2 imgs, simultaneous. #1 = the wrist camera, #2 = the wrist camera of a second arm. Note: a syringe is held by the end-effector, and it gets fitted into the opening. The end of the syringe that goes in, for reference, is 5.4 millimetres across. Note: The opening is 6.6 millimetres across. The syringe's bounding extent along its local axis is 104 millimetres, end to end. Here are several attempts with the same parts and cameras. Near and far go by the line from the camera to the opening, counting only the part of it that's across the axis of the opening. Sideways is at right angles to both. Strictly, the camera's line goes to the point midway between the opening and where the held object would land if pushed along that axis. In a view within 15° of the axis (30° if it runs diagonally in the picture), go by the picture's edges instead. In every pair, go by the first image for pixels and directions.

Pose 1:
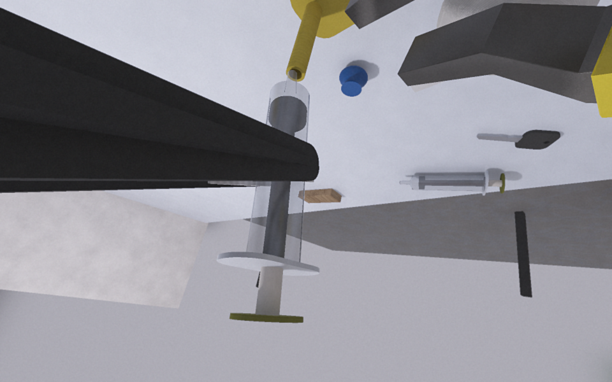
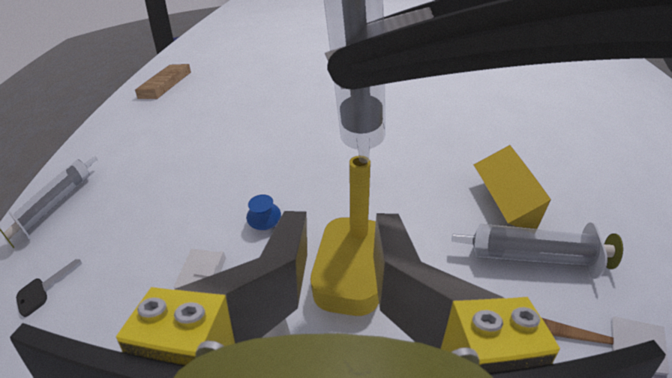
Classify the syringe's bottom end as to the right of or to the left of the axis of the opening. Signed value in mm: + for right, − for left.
-1.4
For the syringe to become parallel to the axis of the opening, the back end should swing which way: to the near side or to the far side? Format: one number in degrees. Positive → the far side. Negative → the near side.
7.9
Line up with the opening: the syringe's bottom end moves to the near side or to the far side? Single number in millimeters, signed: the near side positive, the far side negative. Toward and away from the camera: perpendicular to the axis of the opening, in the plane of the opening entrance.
-1.3
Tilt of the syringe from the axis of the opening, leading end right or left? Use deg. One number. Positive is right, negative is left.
-7.4
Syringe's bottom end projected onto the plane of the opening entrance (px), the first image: (293, 71)
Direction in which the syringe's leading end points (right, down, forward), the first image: [0.05, -0.90, 0.43]

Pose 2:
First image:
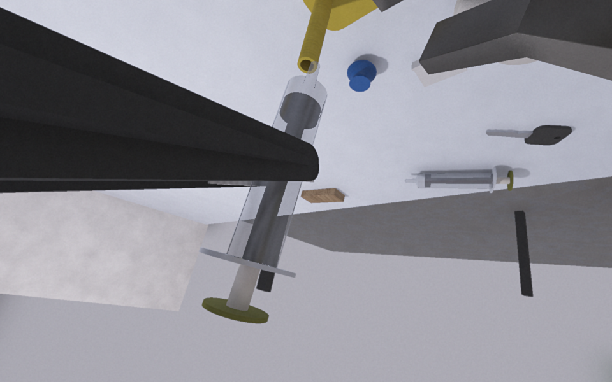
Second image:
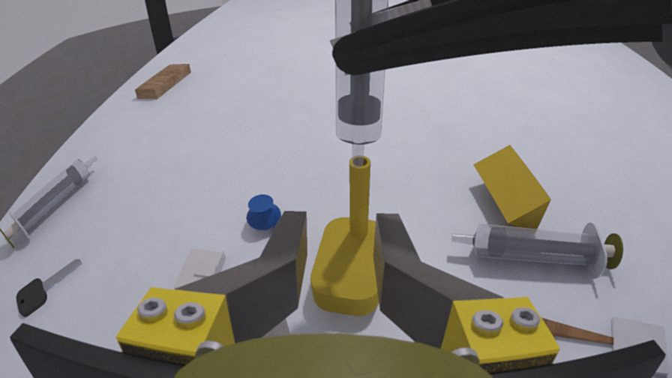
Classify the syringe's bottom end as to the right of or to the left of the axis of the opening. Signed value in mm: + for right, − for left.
3.7
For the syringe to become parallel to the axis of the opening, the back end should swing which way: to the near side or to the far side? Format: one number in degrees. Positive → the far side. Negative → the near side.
-2.6
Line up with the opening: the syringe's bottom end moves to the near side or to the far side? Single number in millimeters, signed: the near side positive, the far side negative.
-4.2
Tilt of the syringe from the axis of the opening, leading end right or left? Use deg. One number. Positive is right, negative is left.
3.0
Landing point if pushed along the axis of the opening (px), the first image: (316, 60)
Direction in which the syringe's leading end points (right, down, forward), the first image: [0.26, -0.92, 0.30]

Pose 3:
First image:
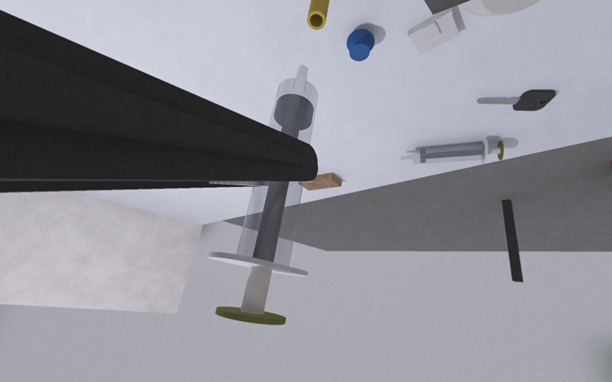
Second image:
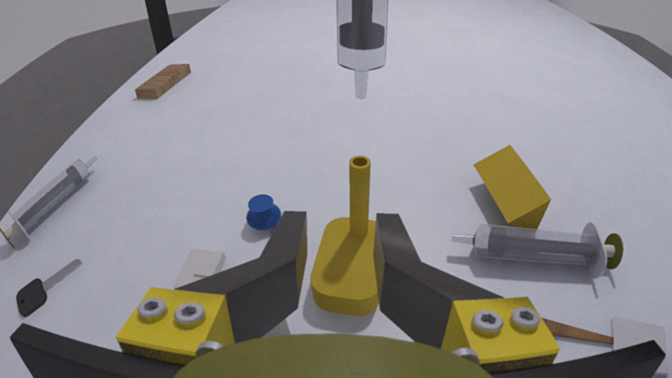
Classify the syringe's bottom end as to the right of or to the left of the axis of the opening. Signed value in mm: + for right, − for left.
-1.6
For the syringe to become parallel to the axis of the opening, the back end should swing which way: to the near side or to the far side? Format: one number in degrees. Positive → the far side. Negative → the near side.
1.1
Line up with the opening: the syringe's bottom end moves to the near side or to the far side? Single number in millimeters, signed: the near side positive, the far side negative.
2.2
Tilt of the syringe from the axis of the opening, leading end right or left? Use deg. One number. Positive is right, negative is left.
0.3
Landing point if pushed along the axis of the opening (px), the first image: (312, 24)
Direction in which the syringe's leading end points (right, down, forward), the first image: [0.15, -0.92, 0.37]

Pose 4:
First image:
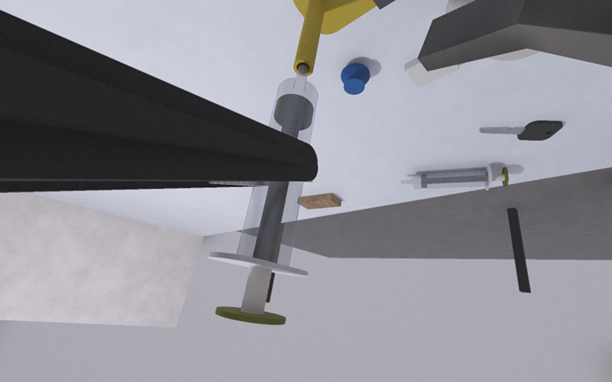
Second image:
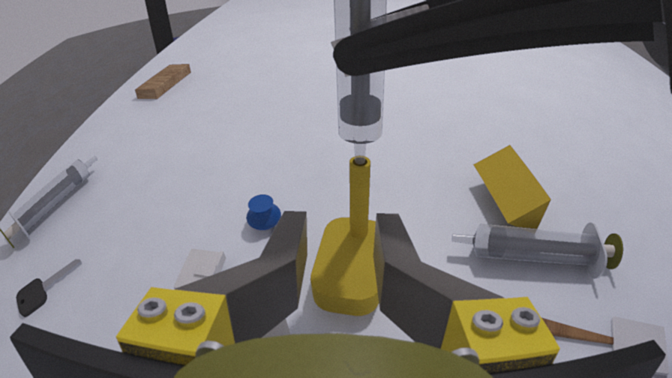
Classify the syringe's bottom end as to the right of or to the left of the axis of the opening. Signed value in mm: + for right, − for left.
0.0
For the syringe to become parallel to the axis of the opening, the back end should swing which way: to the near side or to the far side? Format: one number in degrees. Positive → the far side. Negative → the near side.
0.0
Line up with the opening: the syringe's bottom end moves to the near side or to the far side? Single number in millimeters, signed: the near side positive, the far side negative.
0.0
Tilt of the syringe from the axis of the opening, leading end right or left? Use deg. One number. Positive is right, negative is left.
0.0
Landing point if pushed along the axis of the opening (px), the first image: (303, 68)
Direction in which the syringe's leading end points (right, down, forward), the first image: [0.15, -0.92, 0.37]

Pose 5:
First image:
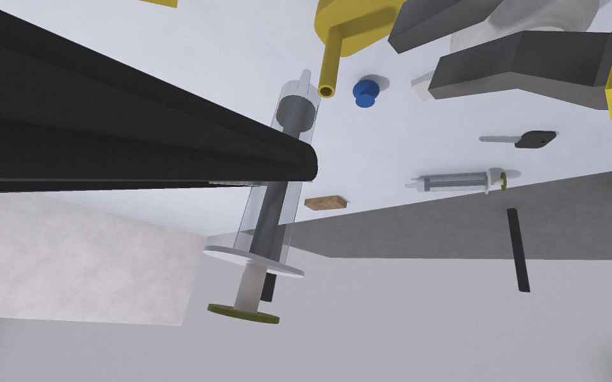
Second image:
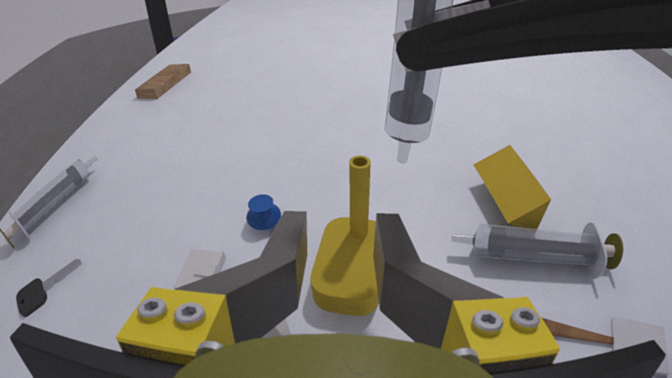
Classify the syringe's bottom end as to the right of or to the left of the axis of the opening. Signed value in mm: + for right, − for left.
-11.2
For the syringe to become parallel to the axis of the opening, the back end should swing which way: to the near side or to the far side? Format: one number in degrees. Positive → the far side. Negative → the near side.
2.4
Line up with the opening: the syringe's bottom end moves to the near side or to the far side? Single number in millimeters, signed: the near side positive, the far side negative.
-14.4
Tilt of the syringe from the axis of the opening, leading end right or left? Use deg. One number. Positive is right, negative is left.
2.1
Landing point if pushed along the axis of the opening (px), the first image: (308, 65)
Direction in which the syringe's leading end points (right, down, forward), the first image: [0.18, -0.89, 0.41]

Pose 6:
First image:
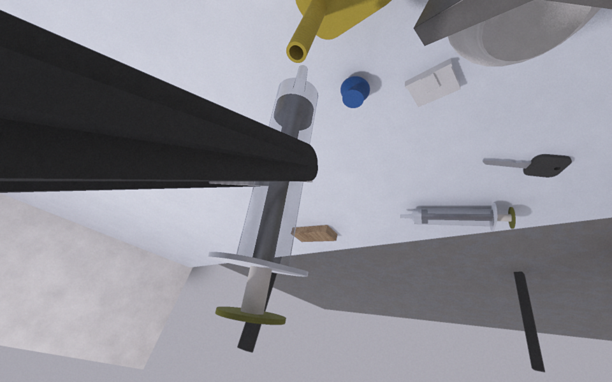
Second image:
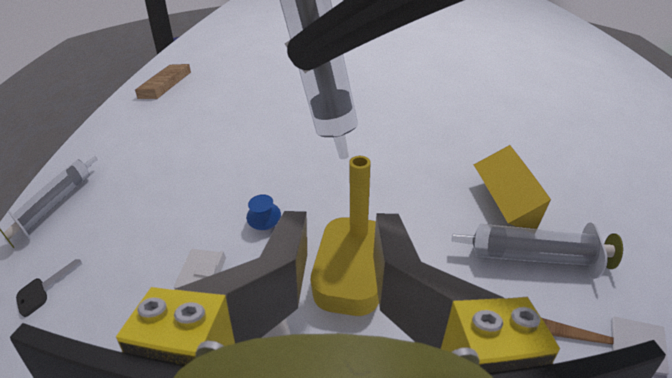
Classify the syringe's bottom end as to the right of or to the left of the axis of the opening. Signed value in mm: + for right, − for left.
5.7
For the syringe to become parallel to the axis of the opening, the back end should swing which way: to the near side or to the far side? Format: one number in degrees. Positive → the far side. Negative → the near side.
-7.4
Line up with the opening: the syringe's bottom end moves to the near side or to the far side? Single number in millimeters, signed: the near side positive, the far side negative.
4.6
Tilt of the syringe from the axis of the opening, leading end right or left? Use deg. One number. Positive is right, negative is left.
-8.8
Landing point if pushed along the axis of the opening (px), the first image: (303, 67)
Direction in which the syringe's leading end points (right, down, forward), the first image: [0.15, -0.92, 0.37]
